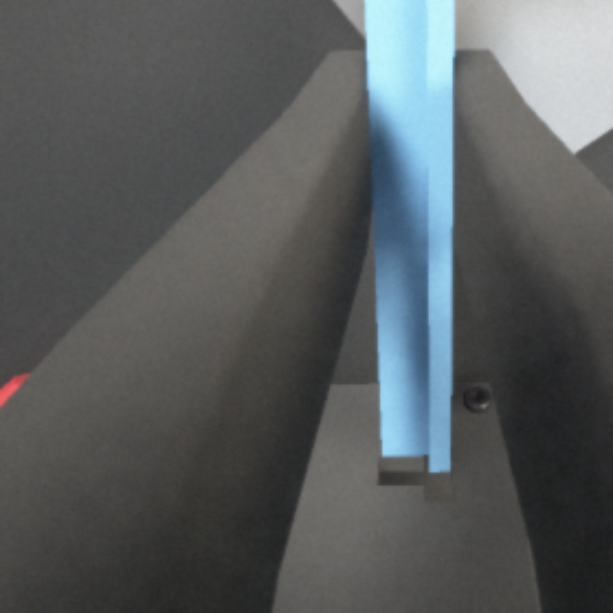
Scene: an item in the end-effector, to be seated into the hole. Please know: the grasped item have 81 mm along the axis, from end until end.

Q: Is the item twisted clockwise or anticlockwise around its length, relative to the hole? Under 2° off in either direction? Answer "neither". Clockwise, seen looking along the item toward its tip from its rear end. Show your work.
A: Across its tip, its midline runs from [383, 446] to [449, 445]
Matched to the hole, that would run from [383, 446] to [449, 445]
So it's rolled about 0°
Answer: neither

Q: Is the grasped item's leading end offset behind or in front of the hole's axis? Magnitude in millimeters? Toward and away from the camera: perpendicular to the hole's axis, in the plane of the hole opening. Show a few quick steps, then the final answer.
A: Tip at [416, 445], hole at [415, 469]
Gap along the axis ≈ 4.8 mm
Pushed straight in, it lands at [416, 468]
Its miss has a component of 1.3 px away from the viewer
Scale that way ≈ 5.21 px/mm
Offset = 1.3 / 5.21 = 0.2 mm
Answer: 0.2 mm behind

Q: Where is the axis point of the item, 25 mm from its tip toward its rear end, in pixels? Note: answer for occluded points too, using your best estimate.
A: [414, 315]

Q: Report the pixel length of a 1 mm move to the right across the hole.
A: 6.2

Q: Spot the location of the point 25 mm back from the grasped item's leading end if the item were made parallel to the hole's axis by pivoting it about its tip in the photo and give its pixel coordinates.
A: [413, 315]
